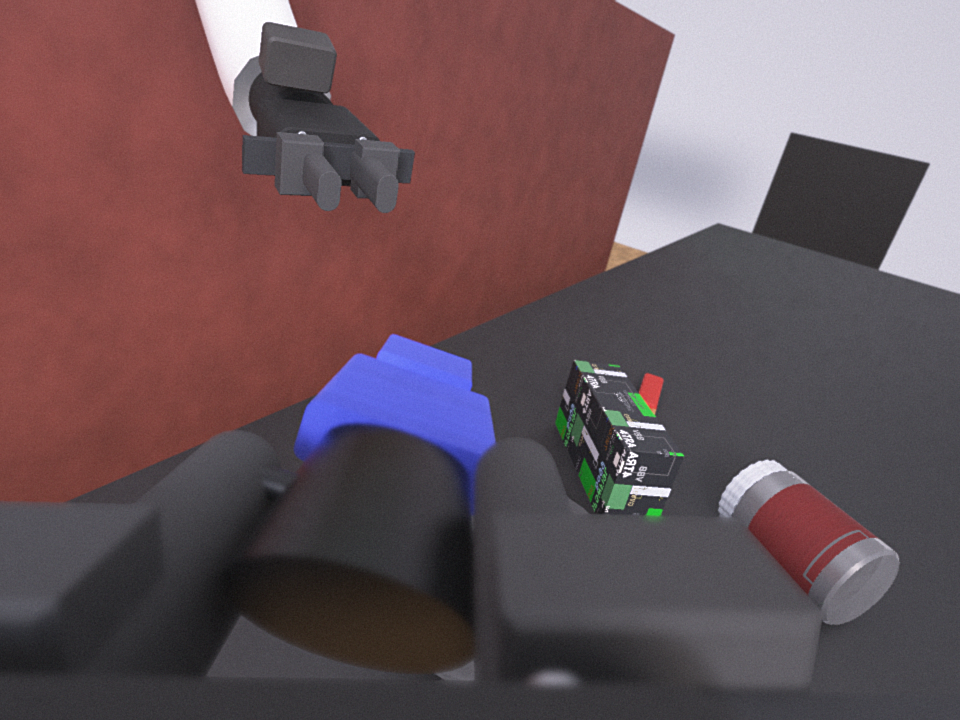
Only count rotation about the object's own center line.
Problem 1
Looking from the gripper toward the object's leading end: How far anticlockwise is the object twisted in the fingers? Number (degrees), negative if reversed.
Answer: -18
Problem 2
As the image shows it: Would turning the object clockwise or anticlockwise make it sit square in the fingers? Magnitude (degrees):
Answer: 18° anticlockwise
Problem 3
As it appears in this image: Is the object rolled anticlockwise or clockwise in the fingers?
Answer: Clockwise
